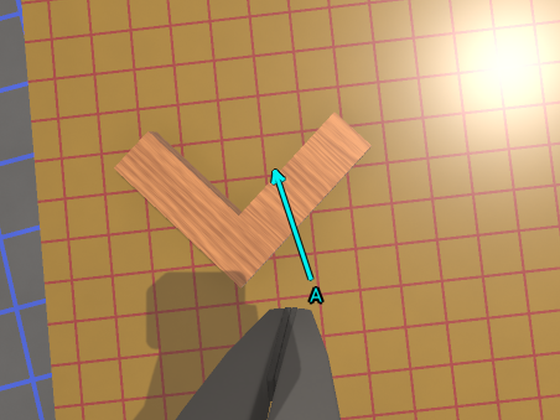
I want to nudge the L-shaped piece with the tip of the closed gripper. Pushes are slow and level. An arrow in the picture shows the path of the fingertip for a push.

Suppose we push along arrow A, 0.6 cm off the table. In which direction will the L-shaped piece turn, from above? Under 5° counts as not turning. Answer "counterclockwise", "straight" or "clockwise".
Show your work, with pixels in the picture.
The push goes from (310, 278) to (275, 171).
In the picture, it goes mostly up.
The center of mass is at (246, 195).
The push's line passes right of the center of mass.
Pushing up, right of the center of mass, turns it counterclockwise.
Answer: counterclockwise
